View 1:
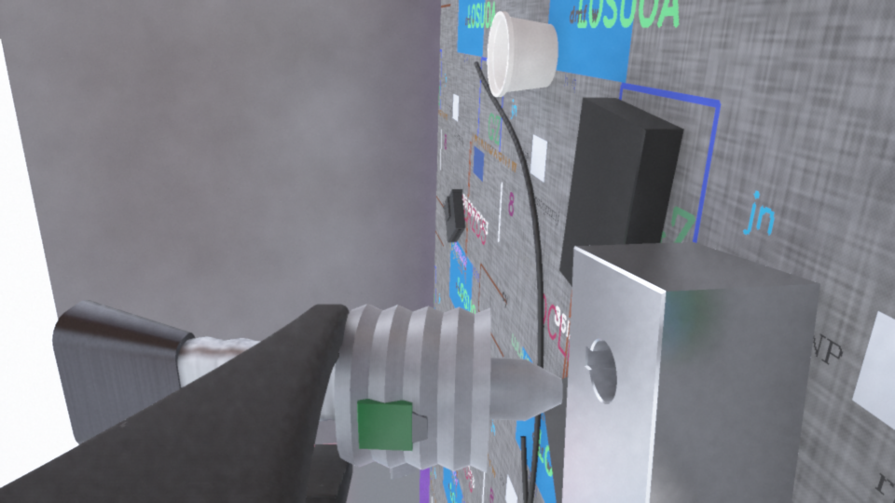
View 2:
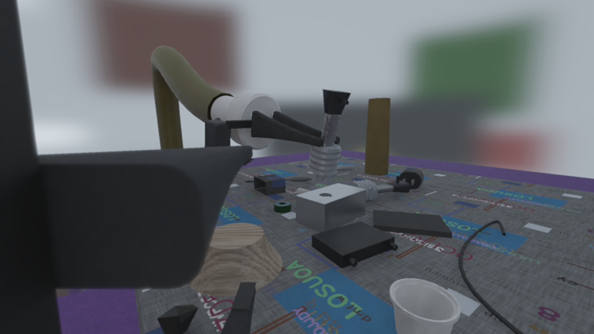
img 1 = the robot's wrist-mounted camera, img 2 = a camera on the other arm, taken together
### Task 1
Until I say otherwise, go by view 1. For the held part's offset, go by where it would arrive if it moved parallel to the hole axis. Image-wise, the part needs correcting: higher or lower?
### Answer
Higher
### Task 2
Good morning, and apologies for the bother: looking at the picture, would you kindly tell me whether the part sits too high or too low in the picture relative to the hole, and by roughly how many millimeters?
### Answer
Too low, by 3.3 mm
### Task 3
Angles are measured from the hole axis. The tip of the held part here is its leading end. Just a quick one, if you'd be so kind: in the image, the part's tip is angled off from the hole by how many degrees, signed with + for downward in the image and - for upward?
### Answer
+7°
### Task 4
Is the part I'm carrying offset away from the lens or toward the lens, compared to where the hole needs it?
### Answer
It's offset toward the lens.
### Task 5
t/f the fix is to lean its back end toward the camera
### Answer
true
